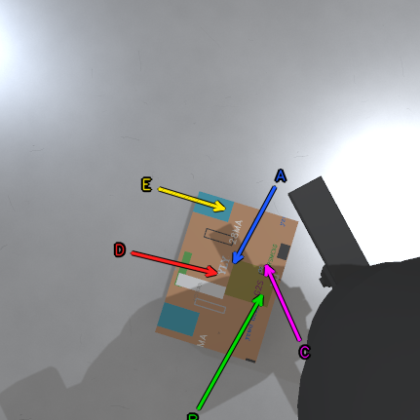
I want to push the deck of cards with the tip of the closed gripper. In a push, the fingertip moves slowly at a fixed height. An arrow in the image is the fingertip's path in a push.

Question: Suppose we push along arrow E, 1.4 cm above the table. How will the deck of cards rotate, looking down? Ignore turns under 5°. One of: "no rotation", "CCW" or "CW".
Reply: CW
